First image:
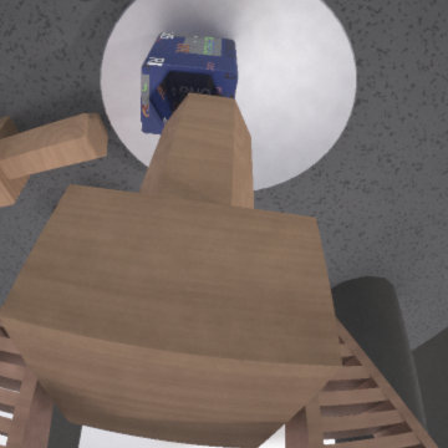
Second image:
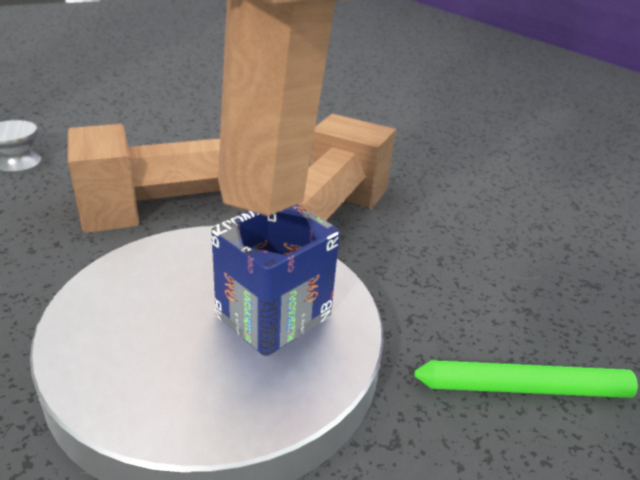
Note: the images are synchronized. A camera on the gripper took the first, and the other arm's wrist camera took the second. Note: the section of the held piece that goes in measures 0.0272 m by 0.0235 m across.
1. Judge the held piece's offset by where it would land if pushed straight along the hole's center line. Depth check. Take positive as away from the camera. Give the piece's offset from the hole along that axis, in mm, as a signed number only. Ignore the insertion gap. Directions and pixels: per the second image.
-6.2
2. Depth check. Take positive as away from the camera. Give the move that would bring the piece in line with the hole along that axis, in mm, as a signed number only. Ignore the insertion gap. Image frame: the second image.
+6.2
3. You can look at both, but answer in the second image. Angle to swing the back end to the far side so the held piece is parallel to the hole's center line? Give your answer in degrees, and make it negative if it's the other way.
2
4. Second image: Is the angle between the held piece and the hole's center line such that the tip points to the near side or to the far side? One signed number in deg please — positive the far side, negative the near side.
2
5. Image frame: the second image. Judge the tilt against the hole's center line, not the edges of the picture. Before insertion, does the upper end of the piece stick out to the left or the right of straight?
right
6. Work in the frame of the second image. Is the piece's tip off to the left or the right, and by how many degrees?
The left, 5°
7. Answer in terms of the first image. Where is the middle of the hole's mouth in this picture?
(186, 104)
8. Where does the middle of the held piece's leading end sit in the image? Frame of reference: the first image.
(208, 128)
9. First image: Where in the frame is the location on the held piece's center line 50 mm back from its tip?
(189, 241)
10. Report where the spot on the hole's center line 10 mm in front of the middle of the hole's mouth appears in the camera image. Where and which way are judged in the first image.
(184, 118)
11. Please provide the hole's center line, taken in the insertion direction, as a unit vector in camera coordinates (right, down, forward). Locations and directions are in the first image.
[0.05, -0.71, 0.70]
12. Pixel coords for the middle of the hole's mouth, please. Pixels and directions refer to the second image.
(276, 229)
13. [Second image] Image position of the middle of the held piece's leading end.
(259, 193)
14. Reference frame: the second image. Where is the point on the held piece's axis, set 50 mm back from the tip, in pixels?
(277, 21)
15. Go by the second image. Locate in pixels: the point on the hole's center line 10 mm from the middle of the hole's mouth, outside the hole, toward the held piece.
(277, 202)
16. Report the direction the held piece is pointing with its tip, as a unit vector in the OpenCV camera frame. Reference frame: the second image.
[-0.15, 0.80, 0.58]
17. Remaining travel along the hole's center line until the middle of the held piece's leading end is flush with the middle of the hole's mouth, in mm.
16.9 mm
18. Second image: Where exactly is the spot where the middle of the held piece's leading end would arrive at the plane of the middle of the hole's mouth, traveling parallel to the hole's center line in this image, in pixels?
(259, 239)
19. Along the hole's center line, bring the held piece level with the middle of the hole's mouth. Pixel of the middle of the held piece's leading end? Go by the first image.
(210, 103)
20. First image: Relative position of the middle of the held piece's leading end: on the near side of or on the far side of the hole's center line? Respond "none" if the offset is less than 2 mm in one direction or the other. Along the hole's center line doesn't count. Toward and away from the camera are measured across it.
none
